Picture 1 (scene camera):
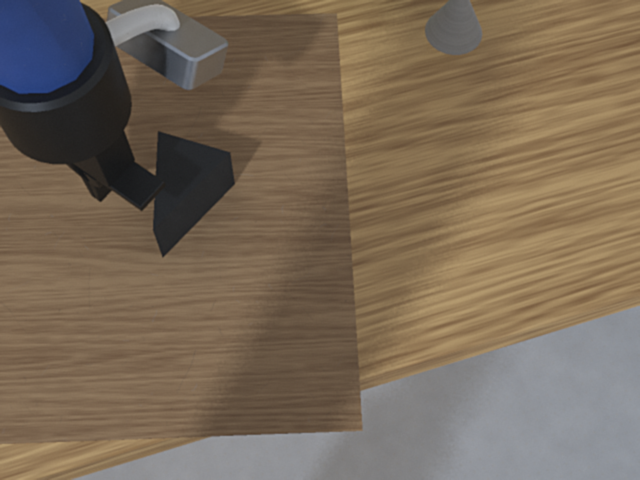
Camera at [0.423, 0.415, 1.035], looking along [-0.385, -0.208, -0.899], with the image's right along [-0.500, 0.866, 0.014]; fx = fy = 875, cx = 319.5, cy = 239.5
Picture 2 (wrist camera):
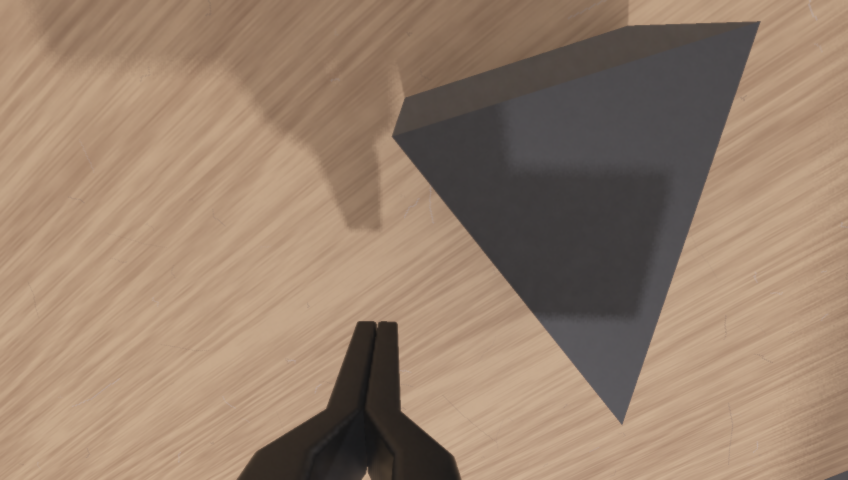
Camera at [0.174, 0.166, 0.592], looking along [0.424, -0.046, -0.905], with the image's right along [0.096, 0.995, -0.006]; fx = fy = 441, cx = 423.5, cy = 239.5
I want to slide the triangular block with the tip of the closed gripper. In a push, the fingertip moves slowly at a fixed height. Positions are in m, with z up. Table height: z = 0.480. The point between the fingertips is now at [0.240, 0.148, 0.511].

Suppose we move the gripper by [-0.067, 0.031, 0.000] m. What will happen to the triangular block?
It slides, and turns clockwise by about 40° (seen from above).

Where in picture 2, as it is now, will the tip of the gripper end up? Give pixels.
[512, 10]

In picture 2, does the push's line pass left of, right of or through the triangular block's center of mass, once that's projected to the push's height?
Left of it

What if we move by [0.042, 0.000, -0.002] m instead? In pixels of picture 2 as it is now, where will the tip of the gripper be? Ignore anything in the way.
[400, 469]

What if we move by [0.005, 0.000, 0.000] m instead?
[381, 368]

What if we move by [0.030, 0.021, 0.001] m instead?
[475, 441]

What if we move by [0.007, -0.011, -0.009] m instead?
[341, 356]
